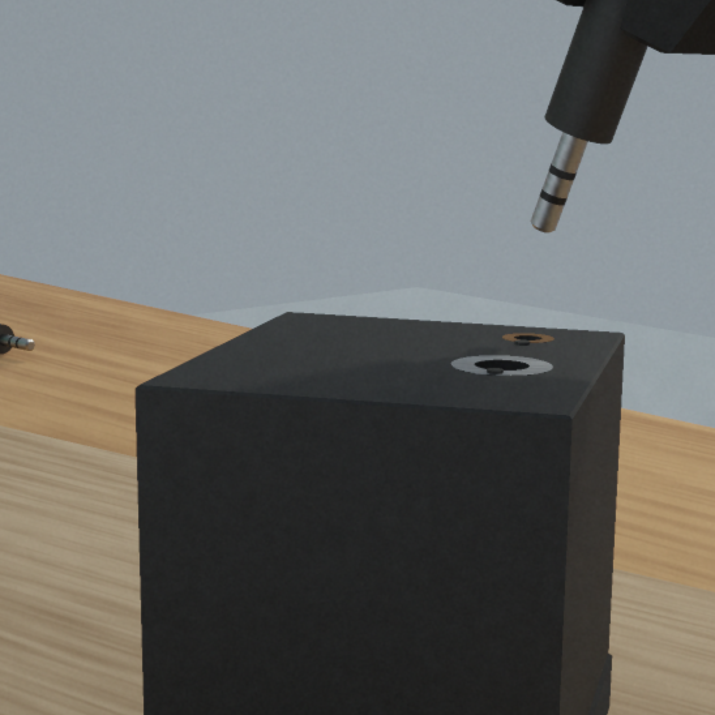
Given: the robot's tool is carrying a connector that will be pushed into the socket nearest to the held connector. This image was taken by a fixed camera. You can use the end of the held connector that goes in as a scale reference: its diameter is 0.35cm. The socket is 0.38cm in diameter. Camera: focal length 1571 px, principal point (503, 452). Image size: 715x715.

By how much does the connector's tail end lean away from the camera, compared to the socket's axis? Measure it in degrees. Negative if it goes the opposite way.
-12
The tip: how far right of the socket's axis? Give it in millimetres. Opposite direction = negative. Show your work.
Tip at (541, 228), socket at (528, 338)
Gap along the axis ≈ 14.8 mm
Pushed straight in, it lands at (537, 340)
Its miss has a component of 9.4 px right
Scale that way ≈ 7.49 px/mm
Offset = 9.4 / 7.49 = 1.3 mm
Answer: 1.3
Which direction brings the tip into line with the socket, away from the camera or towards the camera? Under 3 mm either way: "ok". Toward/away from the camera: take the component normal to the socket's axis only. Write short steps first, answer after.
Tip at (541, 228), socket at (528, 338)
Gap along the axis ≈ 14.8 mm
Pushed straight in, it lands at (537, 340)
Its miss has a component of 1.9 px towards the camera
Scale that way ≈ 1.33 px/mm
Offset = 1.9 / 1.33 = 1.4 mm
Answer: ok
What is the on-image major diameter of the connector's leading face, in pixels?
19
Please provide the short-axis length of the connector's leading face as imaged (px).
6
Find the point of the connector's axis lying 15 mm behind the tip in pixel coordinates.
(581, 121)
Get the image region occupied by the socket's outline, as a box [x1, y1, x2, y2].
[514, 335, 542, 340]
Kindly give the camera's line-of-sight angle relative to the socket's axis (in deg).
80
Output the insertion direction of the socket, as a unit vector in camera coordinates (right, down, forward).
[-0.03, 0.97, 0.25]
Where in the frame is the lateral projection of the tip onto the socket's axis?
(532, 227)
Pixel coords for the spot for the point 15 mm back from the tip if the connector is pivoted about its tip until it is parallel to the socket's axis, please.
(546, 111)
